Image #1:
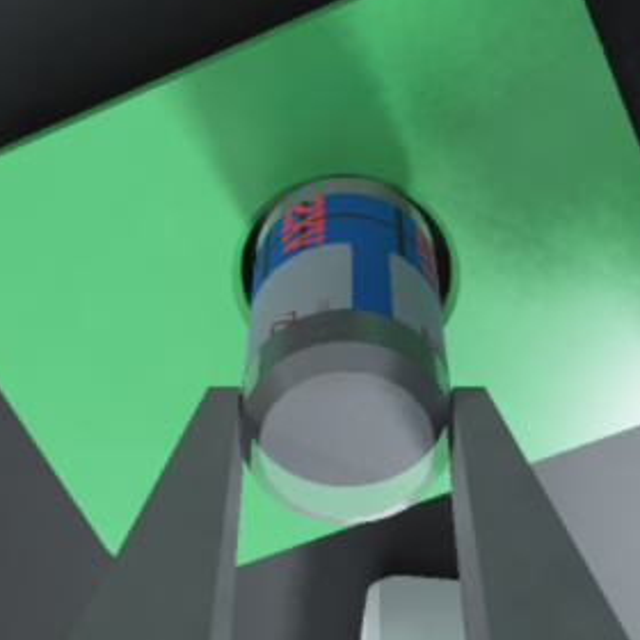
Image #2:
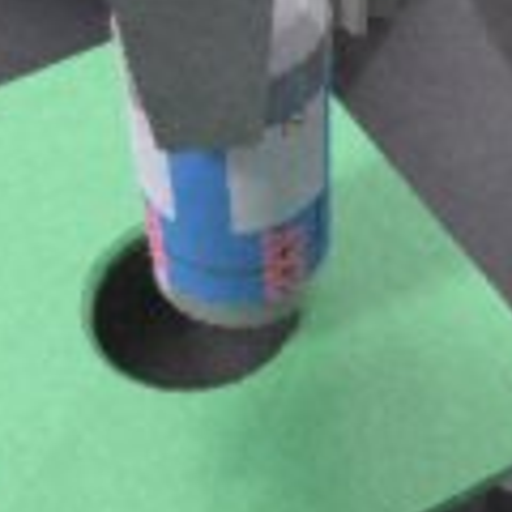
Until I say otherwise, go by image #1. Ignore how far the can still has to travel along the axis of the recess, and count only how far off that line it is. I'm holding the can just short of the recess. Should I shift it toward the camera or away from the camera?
I should shift it away from the camera.
